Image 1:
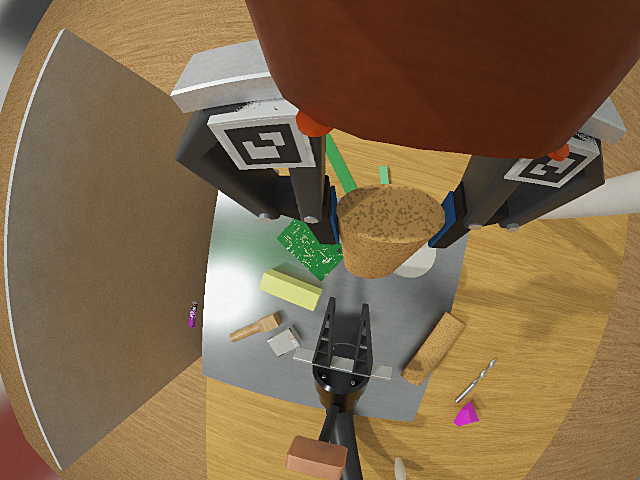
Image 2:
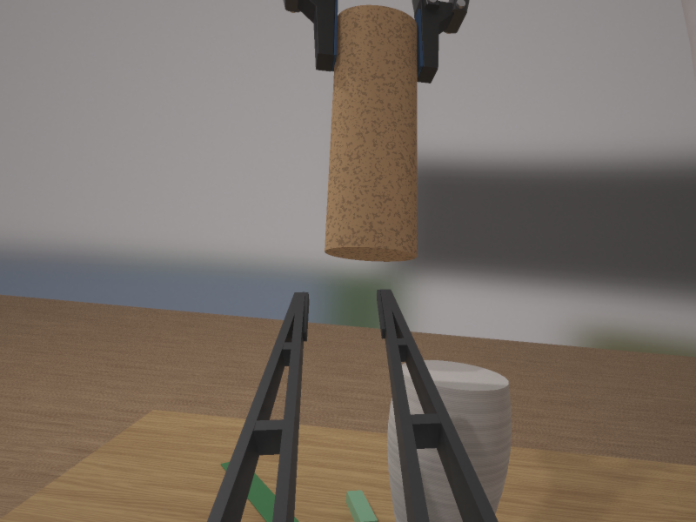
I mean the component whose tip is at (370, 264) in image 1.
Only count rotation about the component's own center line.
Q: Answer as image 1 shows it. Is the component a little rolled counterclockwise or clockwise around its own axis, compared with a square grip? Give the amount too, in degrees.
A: clockwise, 2 degrees
